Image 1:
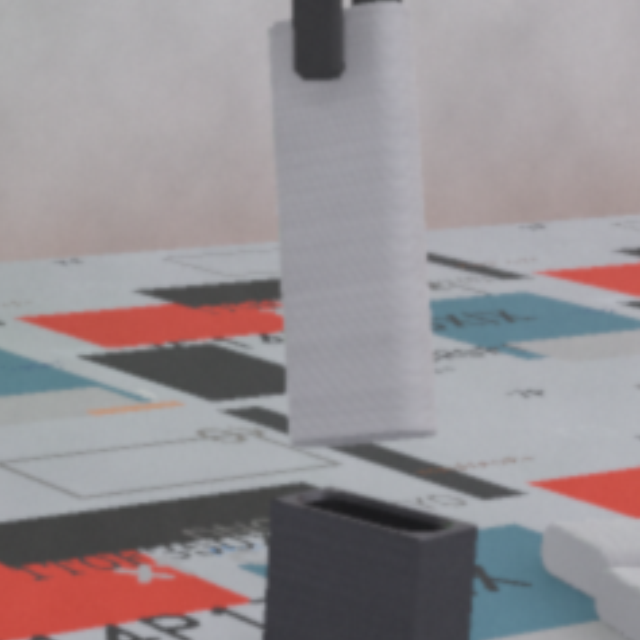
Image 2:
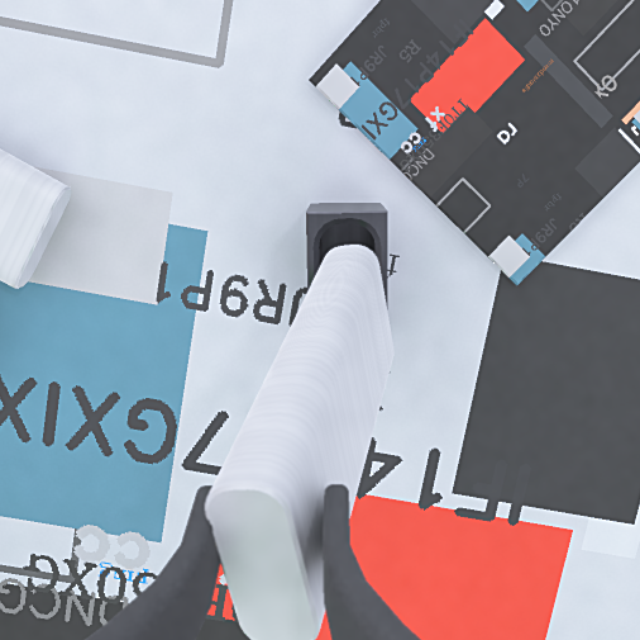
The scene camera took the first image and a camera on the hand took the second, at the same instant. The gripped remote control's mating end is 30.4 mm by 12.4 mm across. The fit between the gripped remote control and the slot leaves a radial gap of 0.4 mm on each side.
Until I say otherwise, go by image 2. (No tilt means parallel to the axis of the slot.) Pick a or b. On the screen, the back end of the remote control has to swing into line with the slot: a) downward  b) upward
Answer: b
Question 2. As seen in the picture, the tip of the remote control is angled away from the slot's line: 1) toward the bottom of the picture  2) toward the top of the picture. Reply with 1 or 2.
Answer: 2
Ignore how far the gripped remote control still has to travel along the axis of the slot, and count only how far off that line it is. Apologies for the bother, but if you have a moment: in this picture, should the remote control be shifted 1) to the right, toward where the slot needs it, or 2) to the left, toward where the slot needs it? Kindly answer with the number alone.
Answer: 2
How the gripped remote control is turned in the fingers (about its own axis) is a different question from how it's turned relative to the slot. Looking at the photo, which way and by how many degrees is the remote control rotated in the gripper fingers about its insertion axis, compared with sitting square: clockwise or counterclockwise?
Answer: counterclockwise, 10°
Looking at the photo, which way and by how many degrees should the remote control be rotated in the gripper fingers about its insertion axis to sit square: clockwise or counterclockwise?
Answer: clockwise, 10°
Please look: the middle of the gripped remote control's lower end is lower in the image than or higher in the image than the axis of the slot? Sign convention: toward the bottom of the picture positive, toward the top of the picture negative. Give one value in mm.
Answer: 2
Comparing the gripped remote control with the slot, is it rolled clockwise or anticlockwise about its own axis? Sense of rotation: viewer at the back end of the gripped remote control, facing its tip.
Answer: anticlockwise
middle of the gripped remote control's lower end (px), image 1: (363, 440)
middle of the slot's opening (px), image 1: (373, 511)
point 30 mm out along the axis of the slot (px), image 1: (383, 364)
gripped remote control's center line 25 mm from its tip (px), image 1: (355, 316)
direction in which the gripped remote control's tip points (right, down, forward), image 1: [0.03, 0.99, -0.17]
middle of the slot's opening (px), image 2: (347, 291)
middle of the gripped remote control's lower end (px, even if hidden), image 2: (359, 308)
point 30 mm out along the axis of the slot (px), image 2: (348, 311)
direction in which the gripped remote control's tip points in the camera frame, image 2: [0.17, -0.49, 0.85]
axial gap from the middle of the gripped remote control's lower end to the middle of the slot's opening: 15 mm
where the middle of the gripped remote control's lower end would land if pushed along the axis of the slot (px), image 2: (358, 298)
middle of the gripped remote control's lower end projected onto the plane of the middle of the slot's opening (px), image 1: (358, 511)
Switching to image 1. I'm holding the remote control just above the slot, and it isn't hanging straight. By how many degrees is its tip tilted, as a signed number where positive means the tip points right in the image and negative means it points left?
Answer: 7°
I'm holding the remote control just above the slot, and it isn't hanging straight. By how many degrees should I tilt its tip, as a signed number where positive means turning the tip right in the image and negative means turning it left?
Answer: -7°
